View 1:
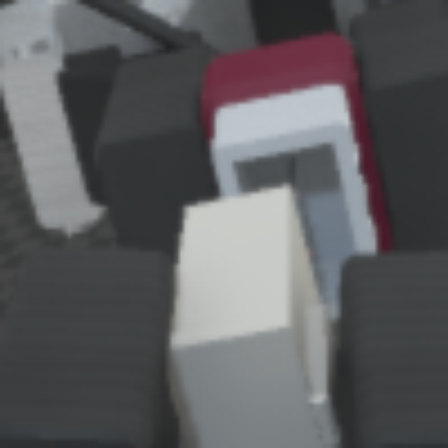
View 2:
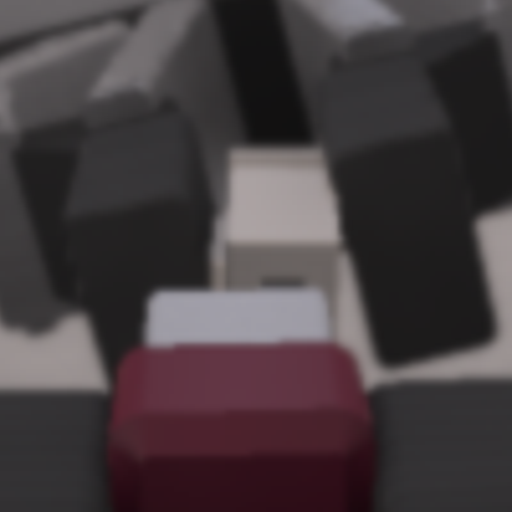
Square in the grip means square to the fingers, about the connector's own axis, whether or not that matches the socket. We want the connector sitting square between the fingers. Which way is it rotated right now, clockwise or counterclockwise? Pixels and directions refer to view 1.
Right now it's rotated counterclockwise, by 14°.
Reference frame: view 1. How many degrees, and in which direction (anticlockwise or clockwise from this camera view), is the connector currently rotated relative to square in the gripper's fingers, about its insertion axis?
14°, anticlockwise
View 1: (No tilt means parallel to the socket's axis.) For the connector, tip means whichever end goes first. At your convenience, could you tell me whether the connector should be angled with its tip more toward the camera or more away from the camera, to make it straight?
Away
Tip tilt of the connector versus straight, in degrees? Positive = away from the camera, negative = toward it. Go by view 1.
-3°
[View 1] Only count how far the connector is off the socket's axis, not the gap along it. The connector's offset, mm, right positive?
-3.5 mm
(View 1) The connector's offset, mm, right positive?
-3.5 mm
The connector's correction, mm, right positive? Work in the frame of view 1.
3.5 mm
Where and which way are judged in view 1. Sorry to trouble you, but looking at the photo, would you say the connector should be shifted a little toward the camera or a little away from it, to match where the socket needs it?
away
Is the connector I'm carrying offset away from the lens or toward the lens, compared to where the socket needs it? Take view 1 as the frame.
It's offset toward the lens.
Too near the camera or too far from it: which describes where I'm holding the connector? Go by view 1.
Too near the camera.
